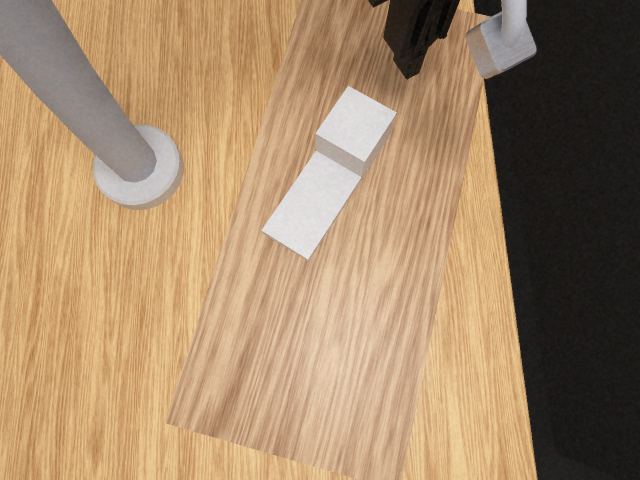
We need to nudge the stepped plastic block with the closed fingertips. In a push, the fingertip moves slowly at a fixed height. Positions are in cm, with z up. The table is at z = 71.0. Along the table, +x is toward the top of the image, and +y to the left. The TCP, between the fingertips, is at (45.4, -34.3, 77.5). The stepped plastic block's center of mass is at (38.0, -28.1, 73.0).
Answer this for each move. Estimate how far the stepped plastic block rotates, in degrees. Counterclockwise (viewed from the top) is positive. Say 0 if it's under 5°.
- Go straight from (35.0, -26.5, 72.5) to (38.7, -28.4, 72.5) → 0
